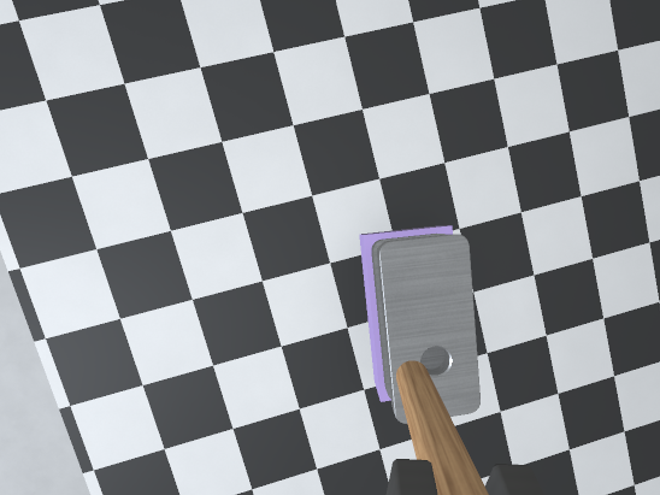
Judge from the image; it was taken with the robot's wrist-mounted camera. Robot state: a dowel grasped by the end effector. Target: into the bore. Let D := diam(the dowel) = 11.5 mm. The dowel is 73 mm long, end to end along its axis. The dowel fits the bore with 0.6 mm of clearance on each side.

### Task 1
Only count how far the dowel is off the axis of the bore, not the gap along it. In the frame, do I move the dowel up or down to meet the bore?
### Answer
down

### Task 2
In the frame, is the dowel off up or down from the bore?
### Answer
up

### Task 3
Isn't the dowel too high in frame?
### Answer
Yes

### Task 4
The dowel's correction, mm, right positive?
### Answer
16.2 mm

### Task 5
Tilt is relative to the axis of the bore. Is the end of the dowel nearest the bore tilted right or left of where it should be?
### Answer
right
